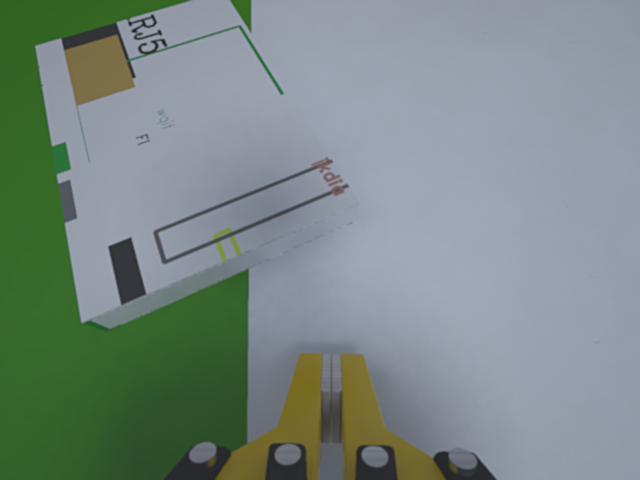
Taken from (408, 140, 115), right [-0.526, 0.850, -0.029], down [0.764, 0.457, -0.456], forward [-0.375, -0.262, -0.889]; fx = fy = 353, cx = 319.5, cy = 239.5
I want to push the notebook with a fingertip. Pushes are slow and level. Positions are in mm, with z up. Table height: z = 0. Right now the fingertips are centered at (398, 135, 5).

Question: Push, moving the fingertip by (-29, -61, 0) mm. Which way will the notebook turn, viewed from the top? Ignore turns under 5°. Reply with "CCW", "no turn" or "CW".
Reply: no turn

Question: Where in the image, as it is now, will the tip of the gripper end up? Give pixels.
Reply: (228, 211)

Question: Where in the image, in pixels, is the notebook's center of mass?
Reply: (177, 123)

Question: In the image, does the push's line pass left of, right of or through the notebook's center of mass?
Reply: Through it
